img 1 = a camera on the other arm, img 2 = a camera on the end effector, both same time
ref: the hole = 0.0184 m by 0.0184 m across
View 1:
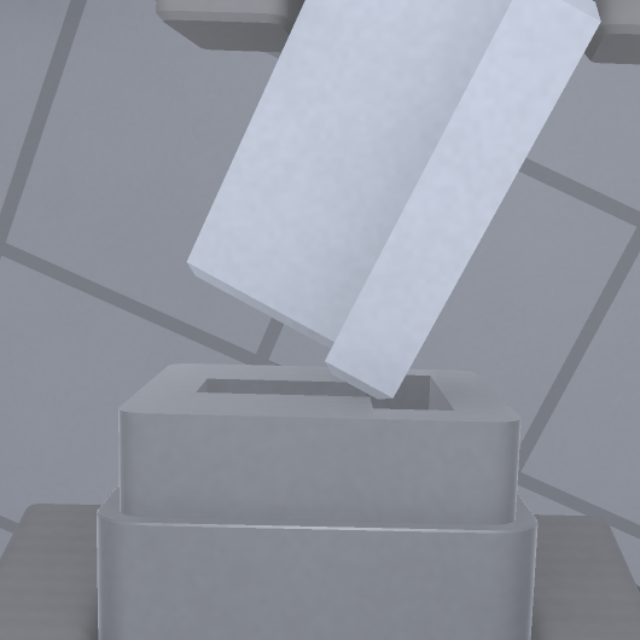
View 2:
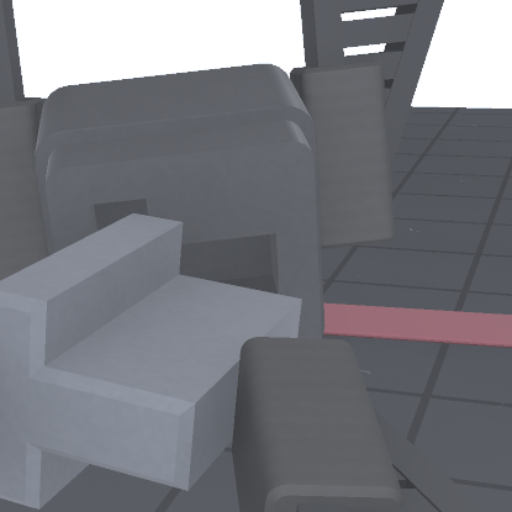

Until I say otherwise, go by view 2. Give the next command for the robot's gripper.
Tilt the held peg's rear end 24° right and 14° away from the camera, pivoting on its leading end. Twist it 8° counterclockwise, as seen from its rear end. Shift the held peg 1.8 mm left and 2.1 mm toward the camera. Then slide it straight in.
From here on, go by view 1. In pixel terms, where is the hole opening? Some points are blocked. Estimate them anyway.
[321, 388]
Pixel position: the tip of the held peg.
[299, 320]
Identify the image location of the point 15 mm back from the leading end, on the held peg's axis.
[388, 143]
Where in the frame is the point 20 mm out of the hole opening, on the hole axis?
[328, 119]
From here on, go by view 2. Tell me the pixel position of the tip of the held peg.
[213, 313]
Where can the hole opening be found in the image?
[189, 276]
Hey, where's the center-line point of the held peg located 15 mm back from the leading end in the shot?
[153, 362]
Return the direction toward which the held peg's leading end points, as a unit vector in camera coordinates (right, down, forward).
[0.41, -0.27, 0.87]
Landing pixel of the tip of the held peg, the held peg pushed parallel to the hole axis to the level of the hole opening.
[209, 291]
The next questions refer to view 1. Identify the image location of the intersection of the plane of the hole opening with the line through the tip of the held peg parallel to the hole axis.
[297, 384]
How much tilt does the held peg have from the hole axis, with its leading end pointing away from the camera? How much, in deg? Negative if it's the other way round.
12
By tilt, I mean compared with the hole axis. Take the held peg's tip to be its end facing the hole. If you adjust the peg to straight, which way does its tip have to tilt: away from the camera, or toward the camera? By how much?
Toward the camera, 12 degrees
